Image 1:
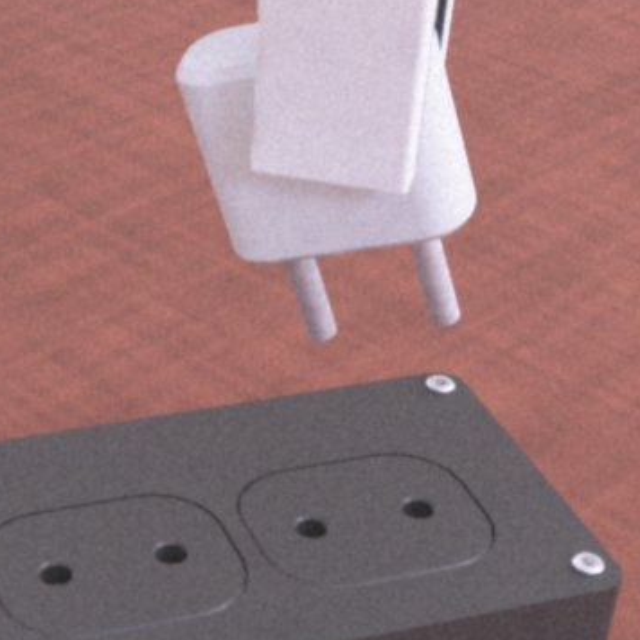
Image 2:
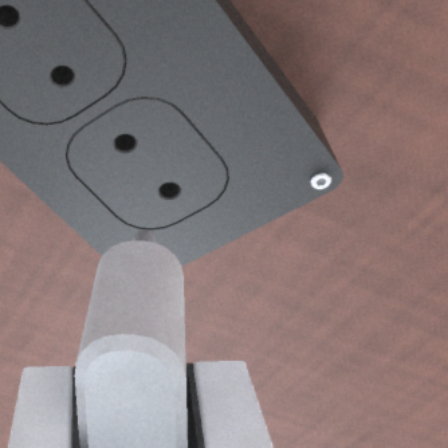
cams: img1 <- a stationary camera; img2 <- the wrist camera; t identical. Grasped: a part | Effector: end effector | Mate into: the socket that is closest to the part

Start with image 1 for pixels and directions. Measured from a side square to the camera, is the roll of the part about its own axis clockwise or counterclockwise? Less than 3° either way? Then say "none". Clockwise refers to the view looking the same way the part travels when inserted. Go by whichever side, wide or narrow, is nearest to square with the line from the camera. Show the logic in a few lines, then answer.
Across its leading end, its midline runs from (310, 337) to (459, 318)
Square to the camera, that would run from (309, 350) to (459, 305)
So it's rolled about 18° clockwise
Answer: Clockwise
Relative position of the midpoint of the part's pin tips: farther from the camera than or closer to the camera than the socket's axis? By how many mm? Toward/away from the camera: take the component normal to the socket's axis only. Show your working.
Image 1: leading end at (384, 327), socket at (365, 517)
Image 2: leading end at (146, 281), socket at (147, 167)
Let g be the gap along the axis, d the offset away from image 1's camera, and s the offset to the right in image 1
s ≈ -1.1 mm
In image 1 it looks 28.6 mm out along the axis: 0.8 g + 0.59 d = 28.6
In image 2 it looks -3.0 mm across the axis (right is positive): 1.0 d + 0.02 s = -3.0
Solving: g = 37.9 mm, d = -3.0 mm
Answer: 3.0 mm closer
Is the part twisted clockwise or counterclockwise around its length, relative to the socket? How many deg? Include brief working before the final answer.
Across its leading end, its midline runs from (310, 337) to (459, 318)
Matched to the socket, that would run from (315, 360) to (452, 295)
So it's rolled about 34° clockwise
Answer: 34° clockwise
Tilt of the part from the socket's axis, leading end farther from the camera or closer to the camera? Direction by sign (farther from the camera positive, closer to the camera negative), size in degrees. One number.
+4
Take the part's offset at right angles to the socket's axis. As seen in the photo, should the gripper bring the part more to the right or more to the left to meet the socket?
It should bring it more to the right.
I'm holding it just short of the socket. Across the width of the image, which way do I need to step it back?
To the right.
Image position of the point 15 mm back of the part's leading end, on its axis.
(359, 244)
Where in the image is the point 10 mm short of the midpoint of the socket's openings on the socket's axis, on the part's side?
(372, 467)
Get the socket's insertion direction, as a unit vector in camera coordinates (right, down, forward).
[-0.04, 0.80, 0.60]
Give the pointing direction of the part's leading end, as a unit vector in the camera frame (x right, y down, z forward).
[0.31, 0.75, 0.58]
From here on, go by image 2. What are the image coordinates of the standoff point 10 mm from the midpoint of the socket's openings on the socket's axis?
(151, 194)
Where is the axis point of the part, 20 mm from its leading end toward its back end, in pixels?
(141, 336)
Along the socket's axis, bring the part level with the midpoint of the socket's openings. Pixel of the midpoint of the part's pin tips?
(135, 166)
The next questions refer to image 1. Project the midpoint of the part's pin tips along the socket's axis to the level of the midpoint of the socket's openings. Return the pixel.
(357, 527)
